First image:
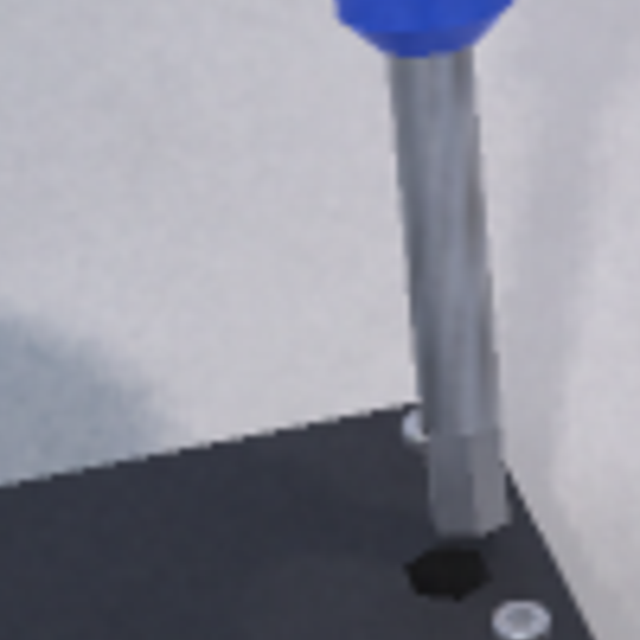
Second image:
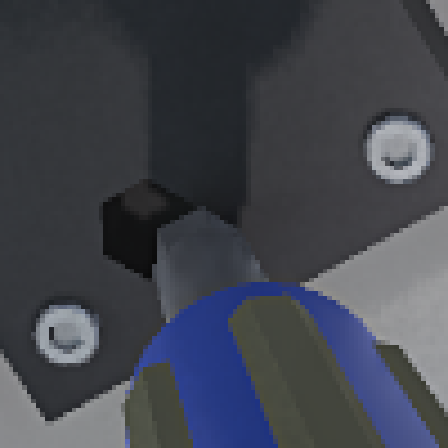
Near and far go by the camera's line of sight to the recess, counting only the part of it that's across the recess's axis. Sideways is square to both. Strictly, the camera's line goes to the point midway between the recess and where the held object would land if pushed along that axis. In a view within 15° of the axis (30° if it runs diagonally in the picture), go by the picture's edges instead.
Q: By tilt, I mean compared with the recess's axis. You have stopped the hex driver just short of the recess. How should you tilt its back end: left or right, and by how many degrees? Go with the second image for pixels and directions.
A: Left, 8.3°

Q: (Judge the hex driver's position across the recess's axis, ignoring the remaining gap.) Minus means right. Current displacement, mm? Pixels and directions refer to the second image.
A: -4 mm

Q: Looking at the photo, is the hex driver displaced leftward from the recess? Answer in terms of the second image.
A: No

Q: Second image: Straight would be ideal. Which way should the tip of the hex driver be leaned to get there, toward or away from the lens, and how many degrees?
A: Toward the lens, 11.8°

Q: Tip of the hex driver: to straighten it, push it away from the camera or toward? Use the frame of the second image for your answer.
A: Toward

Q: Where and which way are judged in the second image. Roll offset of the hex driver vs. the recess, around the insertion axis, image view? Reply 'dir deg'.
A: cw 5.3

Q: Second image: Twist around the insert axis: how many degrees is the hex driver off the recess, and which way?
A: 5.3°, clockwise
